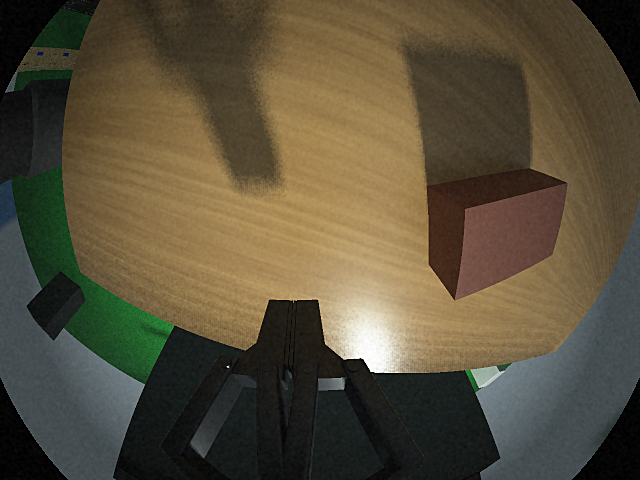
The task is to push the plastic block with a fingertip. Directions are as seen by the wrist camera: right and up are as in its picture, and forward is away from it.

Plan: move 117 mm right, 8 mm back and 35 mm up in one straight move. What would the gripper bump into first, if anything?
The plastic block

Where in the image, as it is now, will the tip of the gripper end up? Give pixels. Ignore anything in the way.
(513, 233)

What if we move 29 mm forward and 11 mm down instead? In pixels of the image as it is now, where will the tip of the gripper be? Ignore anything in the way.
(301, 312)

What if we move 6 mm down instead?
(294, 321)

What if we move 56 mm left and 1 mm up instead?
(188, 299)
